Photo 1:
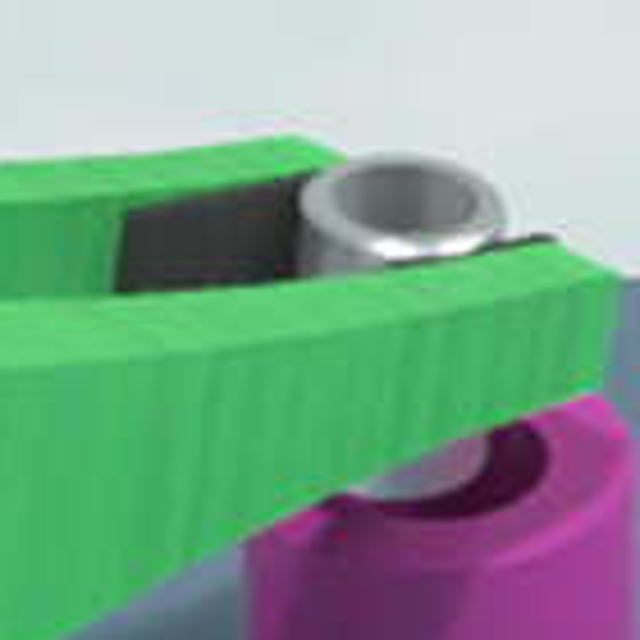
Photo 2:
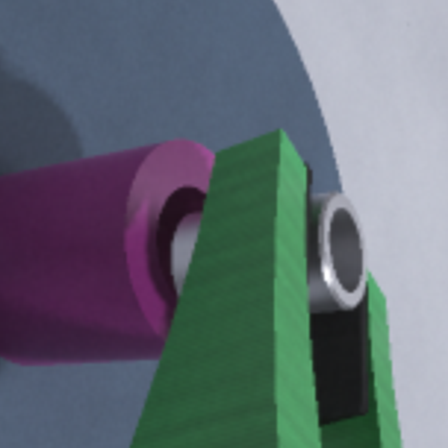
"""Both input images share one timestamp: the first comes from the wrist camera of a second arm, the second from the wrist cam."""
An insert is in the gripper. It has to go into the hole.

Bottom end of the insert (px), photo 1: (386,444)
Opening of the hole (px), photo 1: (437,458)
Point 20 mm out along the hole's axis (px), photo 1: (429,184)
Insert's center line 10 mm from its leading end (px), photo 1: (396,306)
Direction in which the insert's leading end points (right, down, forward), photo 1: [-0.07, 0.89, 0.45]
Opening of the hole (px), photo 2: (194,247)
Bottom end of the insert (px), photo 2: (201,268)
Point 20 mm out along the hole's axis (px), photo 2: (347,228)
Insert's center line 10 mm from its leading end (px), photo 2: (281,258)
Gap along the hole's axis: 2.8 mm
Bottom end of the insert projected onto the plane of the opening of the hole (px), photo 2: (181,270)
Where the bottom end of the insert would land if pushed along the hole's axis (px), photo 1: (387,482)
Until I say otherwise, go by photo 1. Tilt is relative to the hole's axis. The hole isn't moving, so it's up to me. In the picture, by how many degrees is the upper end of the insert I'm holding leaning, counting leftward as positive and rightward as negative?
-6°
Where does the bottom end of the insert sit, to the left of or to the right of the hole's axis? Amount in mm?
3.2 mm left
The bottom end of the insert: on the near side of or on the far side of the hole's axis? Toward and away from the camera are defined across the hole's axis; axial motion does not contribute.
Near side
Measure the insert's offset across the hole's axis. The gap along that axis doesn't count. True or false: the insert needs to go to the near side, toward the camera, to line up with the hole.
False
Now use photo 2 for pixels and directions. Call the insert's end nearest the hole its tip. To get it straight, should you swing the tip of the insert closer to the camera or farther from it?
farther
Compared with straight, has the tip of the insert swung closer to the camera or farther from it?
closer
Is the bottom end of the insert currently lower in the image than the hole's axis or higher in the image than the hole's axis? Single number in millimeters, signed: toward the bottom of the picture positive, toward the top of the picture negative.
2.5
